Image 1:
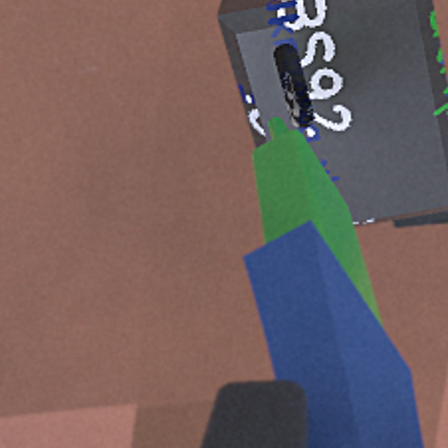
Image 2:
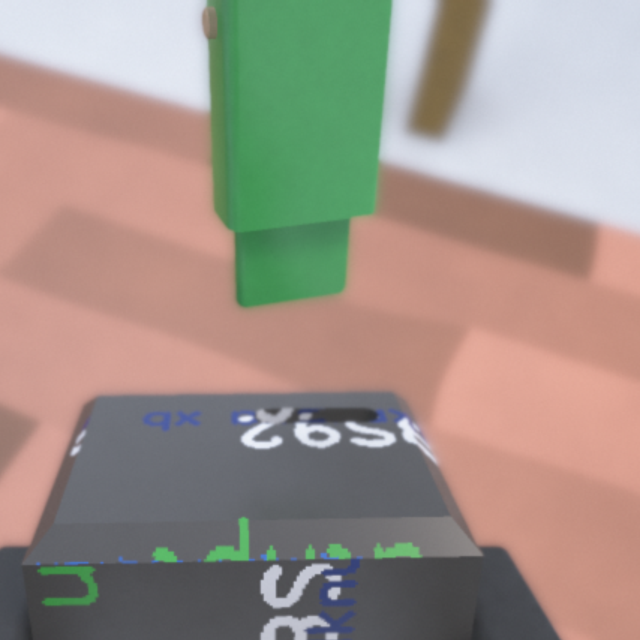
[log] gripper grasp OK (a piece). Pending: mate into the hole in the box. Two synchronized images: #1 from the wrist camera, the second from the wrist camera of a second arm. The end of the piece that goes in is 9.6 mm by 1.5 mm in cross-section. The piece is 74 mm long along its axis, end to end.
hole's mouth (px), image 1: (294, 86)
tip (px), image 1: (293, 149)
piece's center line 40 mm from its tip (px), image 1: (349, 396)
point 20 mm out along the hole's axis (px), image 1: (284, 173)
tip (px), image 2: (291, 297)
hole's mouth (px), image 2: (316, 415)
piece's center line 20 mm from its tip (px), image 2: (298, 31)
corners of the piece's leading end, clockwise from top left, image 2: (236, 301), (338, 286), (345, 293), (241, 309)
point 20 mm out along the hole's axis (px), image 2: (325, 182)
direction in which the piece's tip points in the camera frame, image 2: [0.00, 0.84, 0.55]
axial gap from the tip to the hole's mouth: 0.0108 m
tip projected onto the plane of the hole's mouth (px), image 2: (288, 415)
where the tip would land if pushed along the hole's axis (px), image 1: (298, 105)

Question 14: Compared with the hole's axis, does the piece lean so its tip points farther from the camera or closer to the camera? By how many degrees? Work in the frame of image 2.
farther, 9 degrees

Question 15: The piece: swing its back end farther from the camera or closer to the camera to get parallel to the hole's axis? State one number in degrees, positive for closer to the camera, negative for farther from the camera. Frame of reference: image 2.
-9

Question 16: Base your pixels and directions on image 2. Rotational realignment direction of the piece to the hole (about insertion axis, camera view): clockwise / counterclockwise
clockwise

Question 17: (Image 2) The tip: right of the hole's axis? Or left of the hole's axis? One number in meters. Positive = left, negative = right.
0.0024

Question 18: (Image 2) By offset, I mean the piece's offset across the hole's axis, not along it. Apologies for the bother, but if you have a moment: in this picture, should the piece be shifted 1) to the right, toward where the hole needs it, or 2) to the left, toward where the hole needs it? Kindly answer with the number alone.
1

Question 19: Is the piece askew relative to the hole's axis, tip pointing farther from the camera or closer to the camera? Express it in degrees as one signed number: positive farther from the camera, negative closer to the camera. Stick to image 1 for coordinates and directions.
2

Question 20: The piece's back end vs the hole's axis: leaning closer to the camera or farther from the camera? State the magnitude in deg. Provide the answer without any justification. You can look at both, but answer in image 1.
closer, 2 degrees
